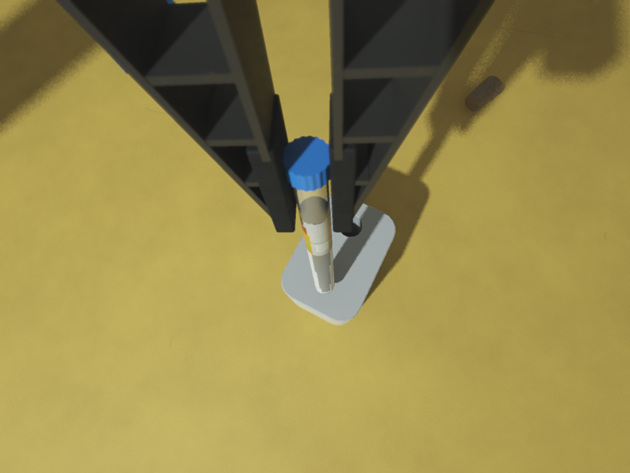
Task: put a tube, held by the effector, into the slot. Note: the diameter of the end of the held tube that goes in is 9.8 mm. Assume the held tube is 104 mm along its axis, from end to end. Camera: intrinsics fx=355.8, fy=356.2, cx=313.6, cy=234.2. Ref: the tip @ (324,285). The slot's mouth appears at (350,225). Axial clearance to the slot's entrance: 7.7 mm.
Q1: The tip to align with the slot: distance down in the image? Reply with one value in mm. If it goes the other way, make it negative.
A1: -33.8
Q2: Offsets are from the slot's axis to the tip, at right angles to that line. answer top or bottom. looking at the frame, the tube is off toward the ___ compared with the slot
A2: bottom
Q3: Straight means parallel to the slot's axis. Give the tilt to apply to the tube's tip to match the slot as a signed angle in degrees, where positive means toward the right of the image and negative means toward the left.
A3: -1.6°
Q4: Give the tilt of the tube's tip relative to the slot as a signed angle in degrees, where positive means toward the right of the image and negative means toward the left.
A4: +1.6°
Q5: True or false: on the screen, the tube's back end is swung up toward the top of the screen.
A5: True
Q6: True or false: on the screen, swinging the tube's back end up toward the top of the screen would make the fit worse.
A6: True
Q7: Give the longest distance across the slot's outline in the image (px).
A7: 23 px
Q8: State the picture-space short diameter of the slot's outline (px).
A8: 22 px
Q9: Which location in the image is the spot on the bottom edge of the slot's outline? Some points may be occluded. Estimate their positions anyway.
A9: (350,236)
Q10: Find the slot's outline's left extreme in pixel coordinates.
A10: (338,225)
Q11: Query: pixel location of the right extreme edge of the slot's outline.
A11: (362,225)
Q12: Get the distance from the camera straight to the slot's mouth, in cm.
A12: 19.7 cm
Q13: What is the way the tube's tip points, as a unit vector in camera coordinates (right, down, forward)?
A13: [0.07, 0.43, 0.90]
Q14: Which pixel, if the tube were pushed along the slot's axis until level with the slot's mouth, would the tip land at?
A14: (325,287)
